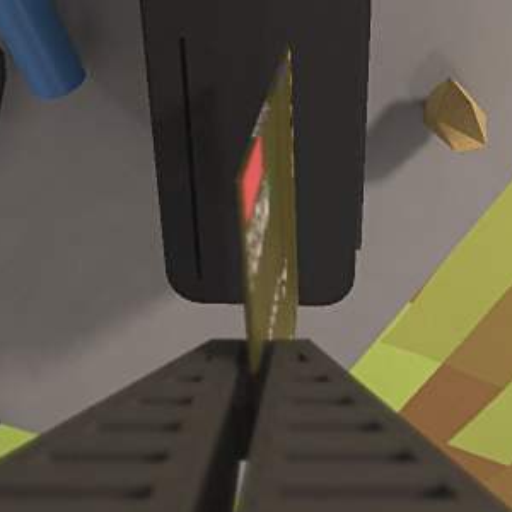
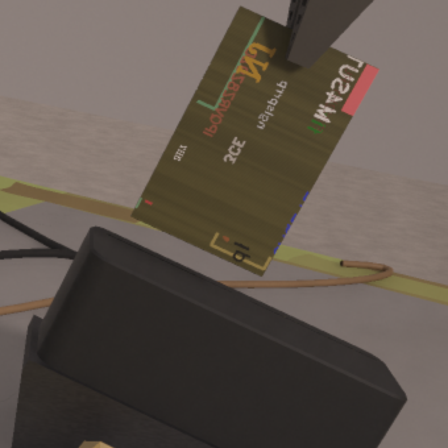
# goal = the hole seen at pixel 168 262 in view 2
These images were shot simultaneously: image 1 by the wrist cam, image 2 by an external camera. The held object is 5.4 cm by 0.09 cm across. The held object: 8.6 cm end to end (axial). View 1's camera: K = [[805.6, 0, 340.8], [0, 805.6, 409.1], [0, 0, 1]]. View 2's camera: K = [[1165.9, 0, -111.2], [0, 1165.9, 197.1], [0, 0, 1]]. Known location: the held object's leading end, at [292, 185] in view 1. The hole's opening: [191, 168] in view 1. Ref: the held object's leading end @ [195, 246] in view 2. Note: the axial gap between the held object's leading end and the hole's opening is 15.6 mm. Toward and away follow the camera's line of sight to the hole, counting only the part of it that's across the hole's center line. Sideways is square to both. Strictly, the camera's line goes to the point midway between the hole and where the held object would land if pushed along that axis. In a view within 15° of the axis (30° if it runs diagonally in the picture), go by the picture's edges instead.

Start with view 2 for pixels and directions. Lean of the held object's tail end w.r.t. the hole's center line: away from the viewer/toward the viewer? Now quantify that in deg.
away, 0.2°

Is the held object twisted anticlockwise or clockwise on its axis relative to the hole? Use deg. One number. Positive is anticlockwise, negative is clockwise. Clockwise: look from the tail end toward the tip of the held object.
1.5

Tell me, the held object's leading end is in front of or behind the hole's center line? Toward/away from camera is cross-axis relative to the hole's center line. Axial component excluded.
in front

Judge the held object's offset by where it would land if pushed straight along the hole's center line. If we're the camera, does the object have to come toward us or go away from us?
away from us
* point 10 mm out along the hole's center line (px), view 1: [184, 181]
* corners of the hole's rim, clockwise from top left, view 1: [179, 43], [185, 43], [201, 275], [196, 275]
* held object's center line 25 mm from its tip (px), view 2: [227, 188]
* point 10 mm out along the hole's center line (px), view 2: [180, 241]
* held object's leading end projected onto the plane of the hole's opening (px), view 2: [176, 282]
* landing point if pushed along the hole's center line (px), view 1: [296, 164]
